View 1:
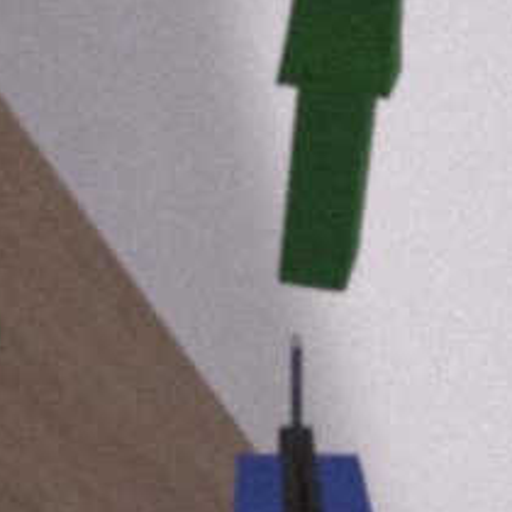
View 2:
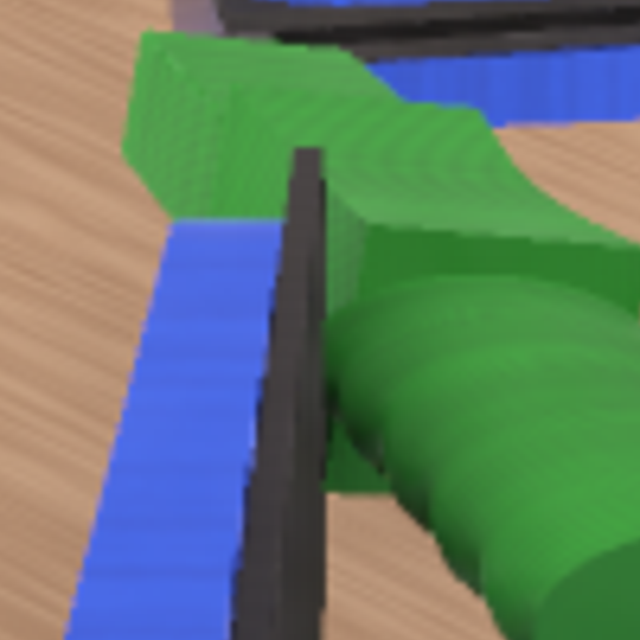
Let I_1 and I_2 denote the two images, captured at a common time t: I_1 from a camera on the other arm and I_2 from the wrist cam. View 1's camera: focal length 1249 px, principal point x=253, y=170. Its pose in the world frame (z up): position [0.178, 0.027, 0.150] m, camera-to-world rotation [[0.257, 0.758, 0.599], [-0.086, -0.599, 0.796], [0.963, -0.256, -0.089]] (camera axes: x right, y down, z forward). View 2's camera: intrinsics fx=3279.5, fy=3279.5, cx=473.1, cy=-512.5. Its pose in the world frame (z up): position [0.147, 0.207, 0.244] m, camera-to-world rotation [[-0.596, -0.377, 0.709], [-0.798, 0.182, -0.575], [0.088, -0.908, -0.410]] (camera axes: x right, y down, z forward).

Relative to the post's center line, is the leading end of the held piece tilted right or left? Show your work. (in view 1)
Leading end at x=319, y=268
20 mm back along its center line: x=340, y=81
If it were straight, that would be at x=320, y=74
The difference has a component of 18.9 px right
At about 10.01 px/mm, that's 18.9 / 10.01 = 1.9 mm
Its back end leans asin(1.9 / 20) = 5° that way, so its leading end points left
Answer: left

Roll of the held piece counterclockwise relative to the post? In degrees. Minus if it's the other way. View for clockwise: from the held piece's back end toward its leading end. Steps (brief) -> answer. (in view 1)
Across its leading end, its midline runs from x=286, y=263 to x=353, y=273
Matched to the post, that would run from x=285, y=265 to x=353, y=271
So it's rolled about 11° clockwise
Answer: -11

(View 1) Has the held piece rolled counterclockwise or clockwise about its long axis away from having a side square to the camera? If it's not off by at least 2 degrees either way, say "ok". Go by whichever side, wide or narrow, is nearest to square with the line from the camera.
clockwise

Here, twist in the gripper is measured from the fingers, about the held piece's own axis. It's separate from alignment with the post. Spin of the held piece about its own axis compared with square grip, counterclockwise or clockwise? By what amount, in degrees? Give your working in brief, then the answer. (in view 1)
Across its leading end, its midline runs from x=286, y=263 to x=353, y=273
Square in the fingers, that would run from x=285, y=265 to x=353, y=271
So it's rolled about 10° clockwise
Answer: 10 degrees clockwise

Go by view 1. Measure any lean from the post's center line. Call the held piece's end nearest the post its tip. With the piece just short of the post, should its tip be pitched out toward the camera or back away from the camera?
Out toward the camera

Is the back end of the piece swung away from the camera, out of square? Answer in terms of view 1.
No
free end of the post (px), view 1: x=296, y=340
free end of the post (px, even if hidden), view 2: x=228, y=97
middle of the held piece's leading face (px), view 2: x=236, y=103
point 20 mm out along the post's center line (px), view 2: x=245, y=236
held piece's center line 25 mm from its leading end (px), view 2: x=365, y=238
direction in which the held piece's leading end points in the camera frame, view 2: [-0.31, -0.07, 0.95]
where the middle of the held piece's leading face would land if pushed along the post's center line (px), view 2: x=230, y=55
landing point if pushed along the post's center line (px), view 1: x=319, y=340

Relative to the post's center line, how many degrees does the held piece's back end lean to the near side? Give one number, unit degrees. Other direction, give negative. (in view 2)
+4

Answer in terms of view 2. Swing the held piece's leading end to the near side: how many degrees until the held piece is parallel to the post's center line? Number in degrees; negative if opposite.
+4

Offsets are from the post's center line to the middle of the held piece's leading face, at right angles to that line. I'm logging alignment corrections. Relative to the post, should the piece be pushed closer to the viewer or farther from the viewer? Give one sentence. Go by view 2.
It should be pushed farther from the viewer.
